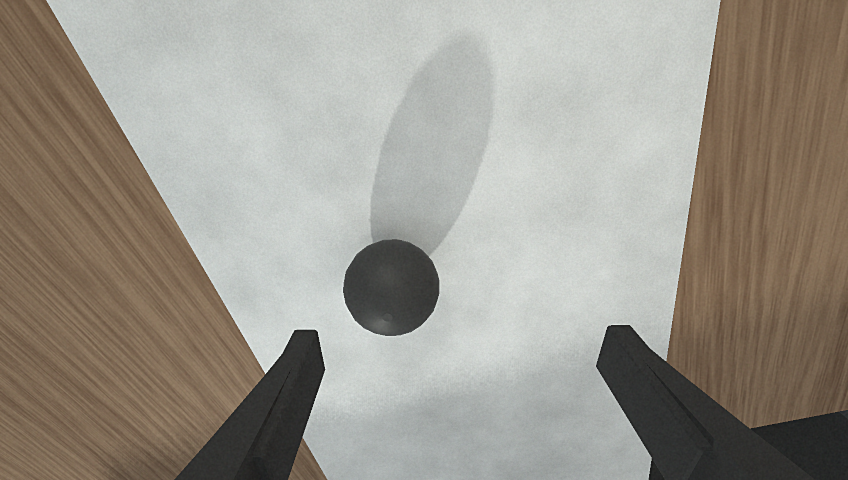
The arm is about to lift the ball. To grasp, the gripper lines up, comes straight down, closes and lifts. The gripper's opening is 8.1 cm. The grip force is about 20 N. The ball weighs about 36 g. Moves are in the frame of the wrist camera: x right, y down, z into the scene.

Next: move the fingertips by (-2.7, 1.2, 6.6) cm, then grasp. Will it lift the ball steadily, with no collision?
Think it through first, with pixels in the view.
Open fingertips: (310, 328) and (474, 326)
Their height above the table: 3.9 cm
Way in: clear.
The fingers overlap it by 0.9 cm from their tips.
They meet a corner or a slope.
That's too steep for friction to hold.
Answer: No.

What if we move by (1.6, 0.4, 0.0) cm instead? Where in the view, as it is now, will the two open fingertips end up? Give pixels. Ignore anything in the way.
(375, 363) and (654, 359)

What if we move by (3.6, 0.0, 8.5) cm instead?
(435, 298) and (582, 296)

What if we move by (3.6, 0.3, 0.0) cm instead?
(445, 359) and (723, 355)

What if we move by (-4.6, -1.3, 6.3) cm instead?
(266, 278) and (434, 276)
